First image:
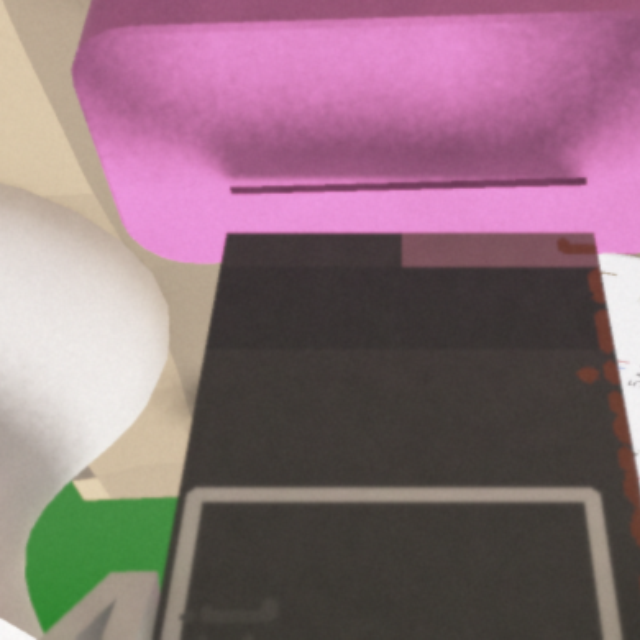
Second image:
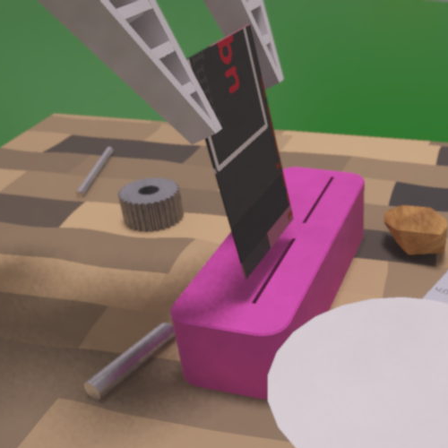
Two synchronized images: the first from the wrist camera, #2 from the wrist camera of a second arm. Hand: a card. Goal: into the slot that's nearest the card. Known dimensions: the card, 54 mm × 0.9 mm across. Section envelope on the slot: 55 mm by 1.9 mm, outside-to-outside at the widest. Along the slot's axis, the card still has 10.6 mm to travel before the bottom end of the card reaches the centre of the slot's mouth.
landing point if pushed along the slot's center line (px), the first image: (410,180)
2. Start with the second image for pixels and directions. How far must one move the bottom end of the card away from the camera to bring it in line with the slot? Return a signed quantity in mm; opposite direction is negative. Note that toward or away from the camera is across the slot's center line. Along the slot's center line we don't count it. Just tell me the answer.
-1
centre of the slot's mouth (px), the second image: (275,268)
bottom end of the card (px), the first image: (410,233)
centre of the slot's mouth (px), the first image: (407,186)
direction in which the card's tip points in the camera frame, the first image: [0.00, -0.63, 0.78]
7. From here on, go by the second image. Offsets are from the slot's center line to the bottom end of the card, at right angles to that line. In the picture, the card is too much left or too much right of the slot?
Too much left
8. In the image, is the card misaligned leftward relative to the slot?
Yes
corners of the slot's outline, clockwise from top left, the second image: (292,238), (295,239), (255,303), (251,302)
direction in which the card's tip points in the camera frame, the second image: [0.17, 0.81, 0.56]
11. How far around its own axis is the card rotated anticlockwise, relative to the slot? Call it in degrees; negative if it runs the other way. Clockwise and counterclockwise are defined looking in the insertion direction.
-2.7
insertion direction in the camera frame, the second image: [0.01, 0.79, 0.61]
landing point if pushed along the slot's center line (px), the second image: (272,267)
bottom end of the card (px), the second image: (271,247)
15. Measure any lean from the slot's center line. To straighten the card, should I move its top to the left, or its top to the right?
Top to the right
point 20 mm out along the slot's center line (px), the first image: (406,290)
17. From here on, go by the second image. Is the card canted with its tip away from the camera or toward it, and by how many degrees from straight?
Tip toward the camera, 4.5°
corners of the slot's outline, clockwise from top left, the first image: (232,186), (584,177), (583,185), (234,194)
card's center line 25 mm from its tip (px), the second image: (257,194)
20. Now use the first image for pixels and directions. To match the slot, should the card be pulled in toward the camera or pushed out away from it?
Pushed out
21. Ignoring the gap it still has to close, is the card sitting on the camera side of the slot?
Yes
